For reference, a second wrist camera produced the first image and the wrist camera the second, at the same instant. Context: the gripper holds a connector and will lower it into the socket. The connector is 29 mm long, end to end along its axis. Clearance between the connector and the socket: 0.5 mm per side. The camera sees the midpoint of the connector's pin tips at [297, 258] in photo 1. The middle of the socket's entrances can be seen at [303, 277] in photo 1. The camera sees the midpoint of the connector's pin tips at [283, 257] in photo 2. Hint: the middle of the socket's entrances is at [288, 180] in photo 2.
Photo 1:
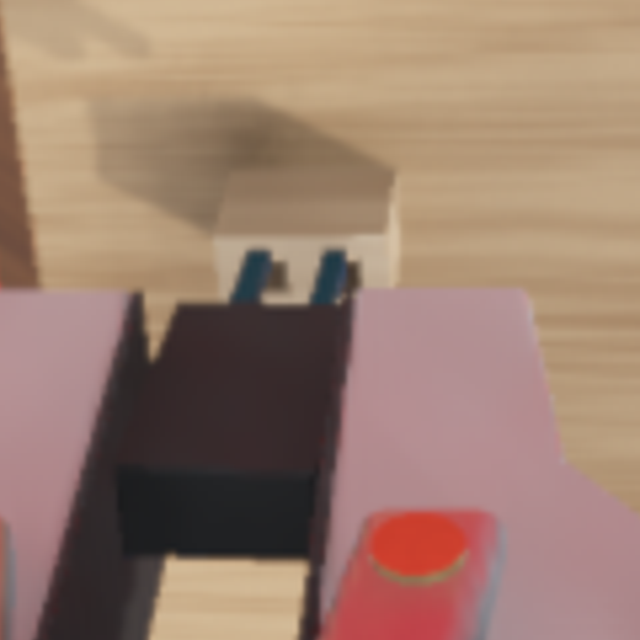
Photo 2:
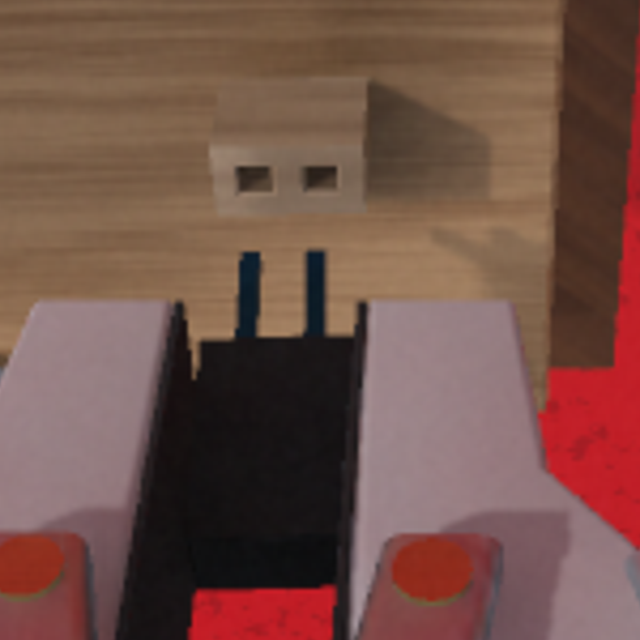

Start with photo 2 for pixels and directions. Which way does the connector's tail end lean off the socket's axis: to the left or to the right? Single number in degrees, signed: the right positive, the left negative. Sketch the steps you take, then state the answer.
Leading end at [283, 257]
20 mm back along its center line: [276, 459]
If it were straight, that would be at [263, 447]
The difference has a component of 15.0 px to the right
At about 14.33 px/mm, that's 15.0 / 14.33 = 1.0 mm
Its tail end leans asin(1.0 / 20) = 3° that way, so its leading end points to the left
=> 3

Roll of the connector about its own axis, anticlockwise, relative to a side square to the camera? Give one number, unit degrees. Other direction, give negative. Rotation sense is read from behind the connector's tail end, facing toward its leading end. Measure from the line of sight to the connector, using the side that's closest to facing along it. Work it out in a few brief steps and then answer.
Across its leading end, its midline runs from [241, 258] to [326, 255]
Square to the camera, that would run from [241, 255] to [326, 258]
So it's rolled about 6° anticlockwise
=> 6

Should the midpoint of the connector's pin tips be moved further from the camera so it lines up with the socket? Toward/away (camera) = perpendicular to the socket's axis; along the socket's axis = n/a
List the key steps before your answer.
Photo 2: leading end at [283, 257], socket at [288, 180]
Photo 1: leading end at [297, 258], socket at [303, 277]
Let g be the gap along the axis, d the offset away from photo 2's camera, and s the offset to the right in photo 2
s ≈ 0.3 mm
In photo 2 it looks 5.9 mm out along the axis: 0.63 g + 0.78 d = 5.9
In photo 1 it looks -1.2 mm out along the axis: 0.56 g - 0.83 d + 0.05 s = -1.2
Solving: g = 4.1 mm, d = 4.2 mm
=> No

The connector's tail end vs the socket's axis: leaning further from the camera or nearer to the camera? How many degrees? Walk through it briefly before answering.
If it were straight, the connector would be seen about 41° from end-on
It's seen about 45° from end-on
Its tail end leans 45 - 41 = 4° further from the camera, so its leading end points nearer to the camera
=> 4° further
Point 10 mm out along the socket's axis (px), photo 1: [287, 362]
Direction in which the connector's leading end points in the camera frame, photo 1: [0.12, -0.43, 0.90]
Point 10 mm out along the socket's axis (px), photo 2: [278, 266]
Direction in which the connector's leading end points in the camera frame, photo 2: [-0.06, -0.78, 0.62]
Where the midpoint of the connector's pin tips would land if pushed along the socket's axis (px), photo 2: [287, 222]
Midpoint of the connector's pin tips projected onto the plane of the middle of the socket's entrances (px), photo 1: [304, 225]

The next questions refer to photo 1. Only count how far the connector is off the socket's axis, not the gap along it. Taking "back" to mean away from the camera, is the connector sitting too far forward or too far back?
too far forward

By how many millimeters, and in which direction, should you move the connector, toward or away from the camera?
4.2 mm away from the camera
